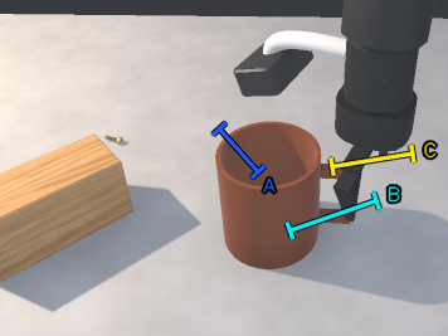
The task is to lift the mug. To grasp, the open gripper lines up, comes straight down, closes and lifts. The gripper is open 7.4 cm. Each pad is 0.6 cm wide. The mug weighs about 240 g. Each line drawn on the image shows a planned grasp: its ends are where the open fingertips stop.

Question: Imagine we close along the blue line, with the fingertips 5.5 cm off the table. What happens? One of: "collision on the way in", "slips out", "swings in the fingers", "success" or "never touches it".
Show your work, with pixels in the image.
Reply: Open fingertips: [219, 128] and [258, 172]
Way in: clear.
The fingers overlap it by 3.6 cm from their tips.
Width at the pads: 0.3 cm
Once gripped, the pads press on it head-on.
Weight: about 240 g
Center of mass: [277, 200], 4.4 cm horizontally from the middle of where it's gripped
The pads can hold that.
Answer: success
